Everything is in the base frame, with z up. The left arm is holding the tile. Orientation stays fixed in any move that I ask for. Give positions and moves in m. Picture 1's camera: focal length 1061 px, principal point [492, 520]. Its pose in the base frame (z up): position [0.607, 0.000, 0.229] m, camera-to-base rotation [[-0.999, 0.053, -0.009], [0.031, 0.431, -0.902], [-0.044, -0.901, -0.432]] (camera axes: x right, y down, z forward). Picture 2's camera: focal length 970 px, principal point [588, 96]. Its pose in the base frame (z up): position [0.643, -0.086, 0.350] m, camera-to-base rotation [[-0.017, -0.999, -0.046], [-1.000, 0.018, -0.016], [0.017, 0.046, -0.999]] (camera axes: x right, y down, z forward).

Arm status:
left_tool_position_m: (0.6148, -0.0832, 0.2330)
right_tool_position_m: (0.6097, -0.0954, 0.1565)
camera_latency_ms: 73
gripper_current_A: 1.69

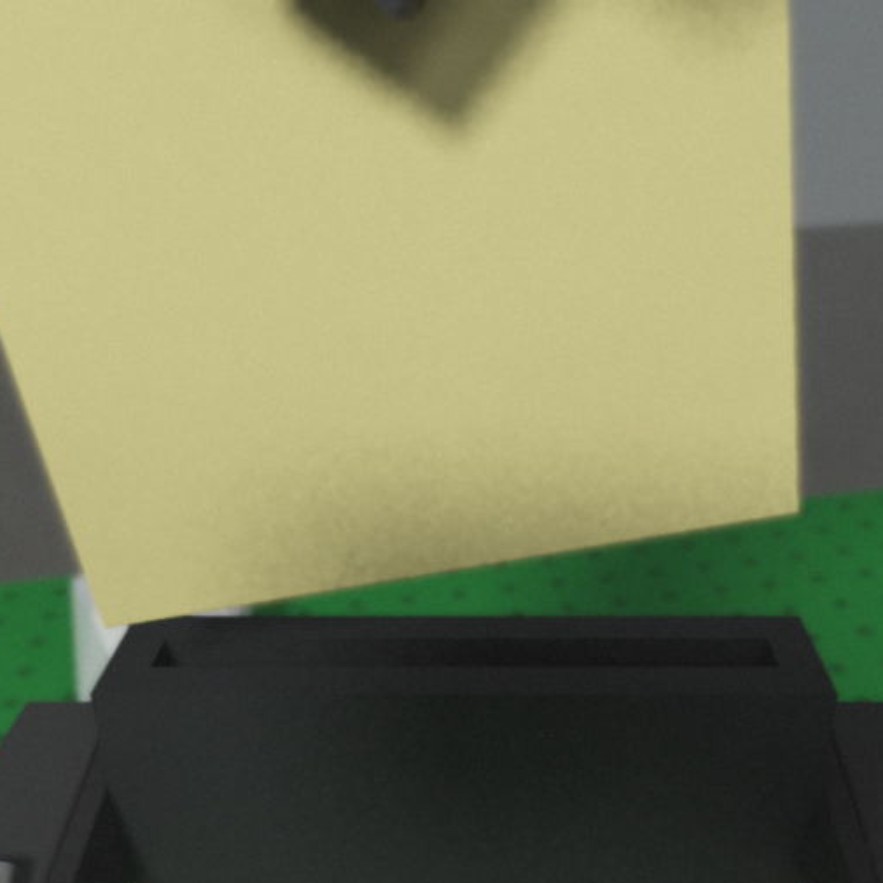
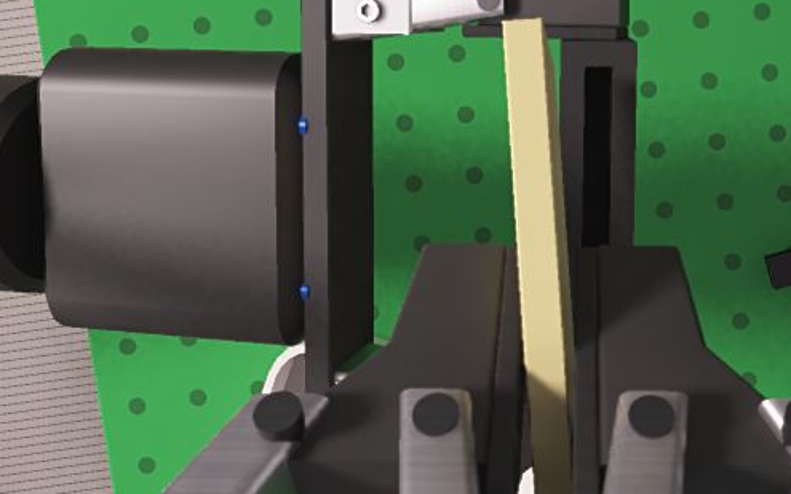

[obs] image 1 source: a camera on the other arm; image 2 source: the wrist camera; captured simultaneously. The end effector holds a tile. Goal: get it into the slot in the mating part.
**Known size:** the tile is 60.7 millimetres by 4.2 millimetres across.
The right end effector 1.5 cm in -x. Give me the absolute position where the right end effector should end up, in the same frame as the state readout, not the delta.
(0.5947, -0.0954, 0.1565)
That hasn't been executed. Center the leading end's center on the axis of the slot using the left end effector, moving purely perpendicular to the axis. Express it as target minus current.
(-0.0011, -0.0071, 0.0001)
